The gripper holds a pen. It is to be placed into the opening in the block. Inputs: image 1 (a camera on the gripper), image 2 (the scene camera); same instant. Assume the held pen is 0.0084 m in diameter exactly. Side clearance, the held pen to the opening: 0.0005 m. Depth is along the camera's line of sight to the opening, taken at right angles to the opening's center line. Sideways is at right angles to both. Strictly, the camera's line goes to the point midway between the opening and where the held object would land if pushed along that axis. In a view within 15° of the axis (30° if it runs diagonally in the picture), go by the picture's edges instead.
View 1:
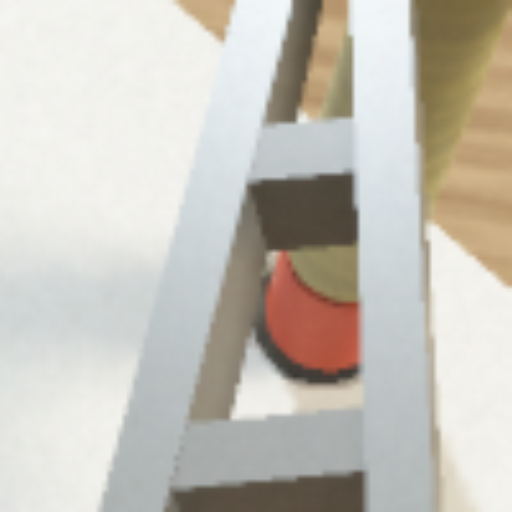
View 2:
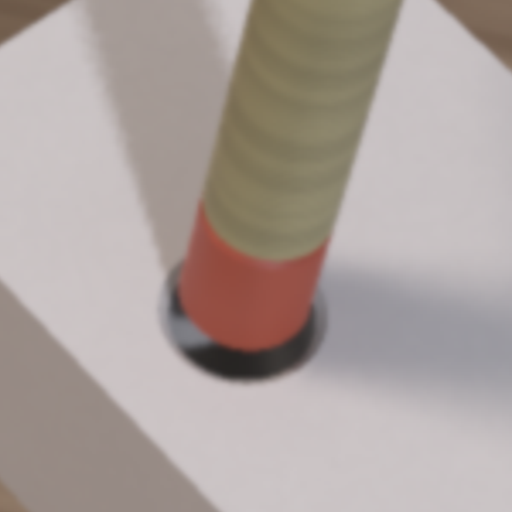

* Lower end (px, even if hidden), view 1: [325, 317]
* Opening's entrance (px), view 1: [321, 313]
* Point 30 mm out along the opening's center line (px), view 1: [424, 101]
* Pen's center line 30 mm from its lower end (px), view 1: [398, 100]
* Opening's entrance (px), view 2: [242, 312]
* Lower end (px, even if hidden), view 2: [242, 300]
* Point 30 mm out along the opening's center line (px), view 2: [287, 36]
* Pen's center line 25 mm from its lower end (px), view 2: [304, 79]
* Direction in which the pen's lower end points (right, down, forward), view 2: [-0.06, 0.56, 0.83]
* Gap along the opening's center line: 1 mm
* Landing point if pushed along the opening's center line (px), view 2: [242, 305]
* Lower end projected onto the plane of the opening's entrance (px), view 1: [323, 320]

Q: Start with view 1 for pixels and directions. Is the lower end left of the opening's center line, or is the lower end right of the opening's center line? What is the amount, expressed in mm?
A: 0 mm

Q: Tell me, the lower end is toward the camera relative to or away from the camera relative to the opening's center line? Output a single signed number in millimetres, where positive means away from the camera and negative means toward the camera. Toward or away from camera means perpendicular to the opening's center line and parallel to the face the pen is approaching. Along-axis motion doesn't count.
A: 0

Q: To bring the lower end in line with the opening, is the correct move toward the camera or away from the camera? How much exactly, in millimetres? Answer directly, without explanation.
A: 0 mm

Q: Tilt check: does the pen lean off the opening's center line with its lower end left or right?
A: Right

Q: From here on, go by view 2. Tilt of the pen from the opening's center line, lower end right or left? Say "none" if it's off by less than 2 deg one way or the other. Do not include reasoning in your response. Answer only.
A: Left

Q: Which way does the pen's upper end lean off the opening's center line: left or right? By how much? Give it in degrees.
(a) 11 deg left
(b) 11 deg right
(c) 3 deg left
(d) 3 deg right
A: d

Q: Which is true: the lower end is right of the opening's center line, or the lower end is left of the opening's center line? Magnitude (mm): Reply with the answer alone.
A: 0 mm
